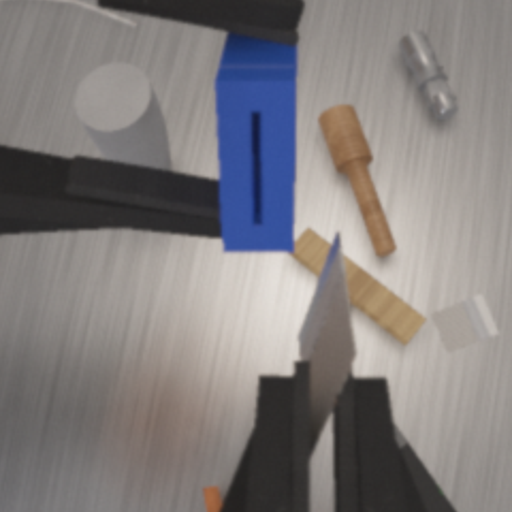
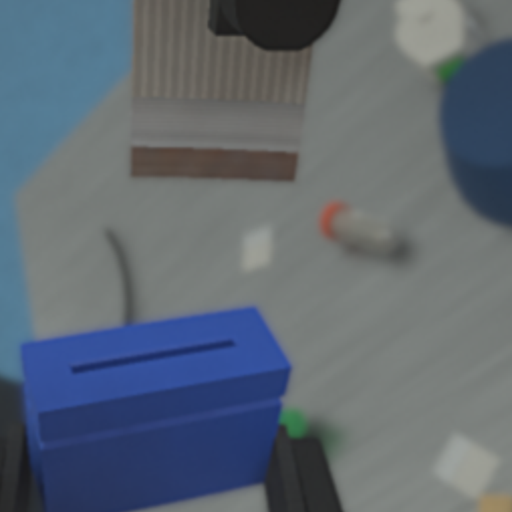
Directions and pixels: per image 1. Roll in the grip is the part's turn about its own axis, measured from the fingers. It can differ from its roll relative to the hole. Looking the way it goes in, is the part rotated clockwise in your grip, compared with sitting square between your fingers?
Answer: Yes

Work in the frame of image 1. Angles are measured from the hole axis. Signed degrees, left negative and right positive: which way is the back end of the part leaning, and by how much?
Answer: +3°

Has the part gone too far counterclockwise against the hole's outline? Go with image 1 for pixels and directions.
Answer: No

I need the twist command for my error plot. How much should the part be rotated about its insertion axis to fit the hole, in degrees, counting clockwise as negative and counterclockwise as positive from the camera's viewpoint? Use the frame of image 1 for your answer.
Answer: 15°

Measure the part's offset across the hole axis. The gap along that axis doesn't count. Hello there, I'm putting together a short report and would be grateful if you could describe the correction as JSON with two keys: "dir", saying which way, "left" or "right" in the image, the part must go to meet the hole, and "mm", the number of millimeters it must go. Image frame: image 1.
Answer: {"dir": "left", "mm": 9.7}

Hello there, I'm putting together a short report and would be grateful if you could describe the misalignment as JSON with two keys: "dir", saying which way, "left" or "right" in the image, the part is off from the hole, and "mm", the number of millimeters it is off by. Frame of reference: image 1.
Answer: {"dir": "right", "mm": 9.7}

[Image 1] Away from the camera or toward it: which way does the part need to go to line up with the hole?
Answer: toward
